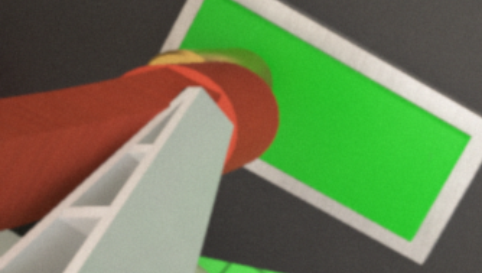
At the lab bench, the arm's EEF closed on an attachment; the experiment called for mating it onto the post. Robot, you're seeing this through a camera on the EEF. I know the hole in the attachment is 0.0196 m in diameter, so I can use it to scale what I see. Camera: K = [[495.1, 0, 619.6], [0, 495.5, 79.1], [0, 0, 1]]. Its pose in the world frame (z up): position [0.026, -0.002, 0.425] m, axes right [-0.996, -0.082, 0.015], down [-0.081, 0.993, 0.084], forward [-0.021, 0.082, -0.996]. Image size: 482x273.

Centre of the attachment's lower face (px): (220, 115)
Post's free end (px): (175, 88)
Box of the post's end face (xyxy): [140, 54, 209, 122]
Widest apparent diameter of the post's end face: 71 px
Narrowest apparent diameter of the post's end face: 65 px
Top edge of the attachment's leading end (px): (207, 61)
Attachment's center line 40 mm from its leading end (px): (60, 152)
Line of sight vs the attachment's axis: 32 degrees
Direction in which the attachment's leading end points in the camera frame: [-0.14, -0.08, 0.99]
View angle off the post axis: 41 degrees
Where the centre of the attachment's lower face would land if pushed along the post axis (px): (229, 113)

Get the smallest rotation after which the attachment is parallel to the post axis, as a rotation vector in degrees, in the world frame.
[-1, 7, 0]

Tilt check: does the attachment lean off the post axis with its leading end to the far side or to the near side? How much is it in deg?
Far side, 7 degrees

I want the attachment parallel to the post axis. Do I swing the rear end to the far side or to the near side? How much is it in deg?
Far side, 7 degrees

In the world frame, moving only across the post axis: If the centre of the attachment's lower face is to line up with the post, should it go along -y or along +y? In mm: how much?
-y, 5.2 mm

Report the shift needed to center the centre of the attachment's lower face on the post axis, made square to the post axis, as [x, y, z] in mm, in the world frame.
[13.3, -5.2, 0.0]

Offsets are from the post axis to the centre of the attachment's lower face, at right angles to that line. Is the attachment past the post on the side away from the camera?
No

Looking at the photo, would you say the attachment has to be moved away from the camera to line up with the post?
Yes
